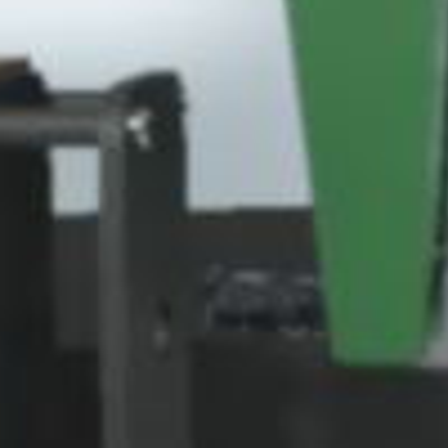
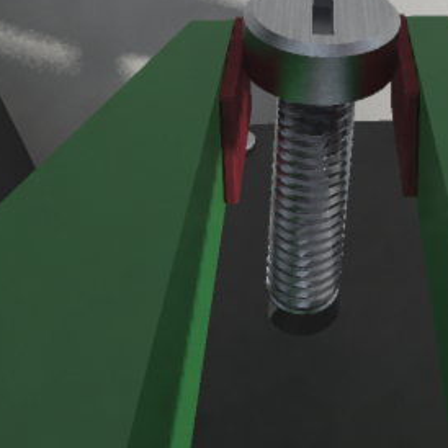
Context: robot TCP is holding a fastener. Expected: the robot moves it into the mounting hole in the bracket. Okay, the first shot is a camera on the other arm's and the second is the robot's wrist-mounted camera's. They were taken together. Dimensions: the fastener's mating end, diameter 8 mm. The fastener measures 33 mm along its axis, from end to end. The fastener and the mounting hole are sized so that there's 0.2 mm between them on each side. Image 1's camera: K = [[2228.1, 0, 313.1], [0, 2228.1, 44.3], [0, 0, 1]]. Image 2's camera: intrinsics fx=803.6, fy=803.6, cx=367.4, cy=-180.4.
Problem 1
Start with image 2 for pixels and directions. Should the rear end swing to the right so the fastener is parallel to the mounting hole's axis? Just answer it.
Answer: no
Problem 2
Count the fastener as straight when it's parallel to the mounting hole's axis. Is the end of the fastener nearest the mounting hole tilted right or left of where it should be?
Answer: left
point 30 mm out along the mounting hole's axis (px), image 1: (389, 334)
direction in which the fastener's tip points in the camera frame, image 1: [-0.97, -0.01, 0.23]
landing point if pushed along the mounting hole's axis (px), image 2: (303, 335)
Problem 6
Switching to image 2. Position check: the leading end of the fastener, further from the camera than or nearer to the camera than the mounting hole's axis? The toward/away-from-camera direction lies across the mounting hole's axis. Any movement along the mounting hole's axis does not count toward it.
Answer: nearer
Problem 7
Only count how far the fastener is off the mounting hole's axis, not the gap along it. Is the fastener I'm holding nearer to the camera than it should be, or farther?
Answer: It's nearer than it should be.
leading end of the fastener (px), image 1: (211, 300)
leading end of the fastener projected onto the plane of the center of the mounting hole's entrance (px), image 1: (163, 299)
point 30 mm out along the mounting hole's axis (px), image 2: (299, 71)
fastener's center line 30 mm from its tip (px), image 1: (435, 308)
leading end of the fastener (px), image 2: (302, 287)
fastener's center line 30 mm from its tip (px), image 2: (320, 36)
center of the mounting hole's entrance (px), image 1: (163, 329)
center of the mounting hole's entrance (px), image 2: (304, 304)
